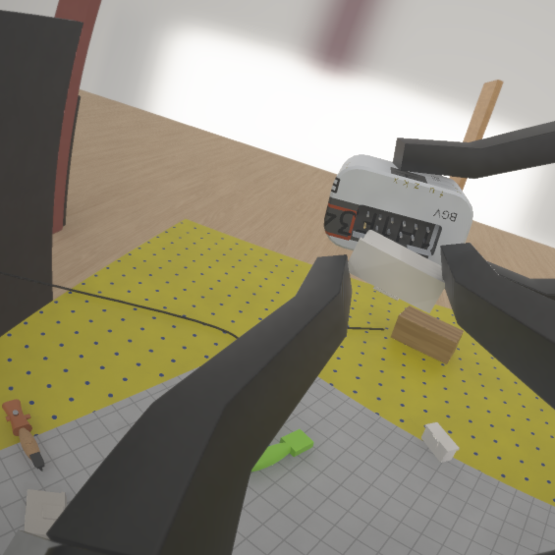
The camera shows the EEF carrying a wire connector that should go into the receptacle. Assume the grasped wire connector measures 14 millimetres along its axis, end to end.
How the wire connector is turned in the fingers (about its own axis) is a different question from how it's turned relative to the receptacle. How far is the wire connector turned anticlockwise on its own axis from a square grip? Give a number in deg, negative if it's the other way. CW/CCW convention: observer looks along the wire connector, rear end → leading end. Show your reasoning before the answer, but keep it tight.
Across its leading end, its midline runs from (362, 242) to (437, 280)
Square in the fingers, that would run from (358, 263) to (442, 259)
So it's rolled about 32° clockwise
=> -32
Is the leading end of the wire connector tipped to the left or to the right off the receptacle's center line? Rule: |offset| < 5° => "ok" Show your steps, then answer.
Leading end at (399, 261)
10 mm back along its center line: (396, 272)
If it were straight, that would be at (400, 274)
The difference has a component of 4.3 px to the left
At about 3.2 px/mm, that's 4.3 / 3.2 = 1.3 mm
Its rear end leans asin(1.3 / 10) = 7° that way, so its leading end points to the right
=> right
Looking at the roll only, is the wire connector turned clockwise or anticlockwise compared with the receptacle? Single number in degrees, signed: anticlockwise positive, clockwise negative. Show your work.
Across its leading end, its midline runs from (362, 242) to (437, 280)
Matched to the receptacle, that would run from (359, 249) to (440, 273)
So it's rolled about 11° clockwise
=> -11
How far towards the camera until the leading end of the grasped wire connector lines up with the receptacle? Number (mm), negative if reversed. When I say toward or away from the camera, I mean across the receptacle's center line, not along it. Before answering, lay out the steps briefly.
Leading end at (399, 261), receptacle at (396, 231)
Gap along the axis ≈ 2.2 mm
Pushed straight in, it lands at (399, 259)
Its miss has a component of 28.3 px further from the camera
Scale that way ≈ 2.8 px/mm
Offset = 28.3 / 2.8 = 10.1 mm
=> 10.1
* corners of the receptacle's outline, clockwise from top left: (359, 203), (443, 226), (433, 256), (350, 235)
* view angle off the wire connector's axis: 21°
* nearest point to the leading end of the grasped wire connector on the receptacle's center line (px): (396, 233)
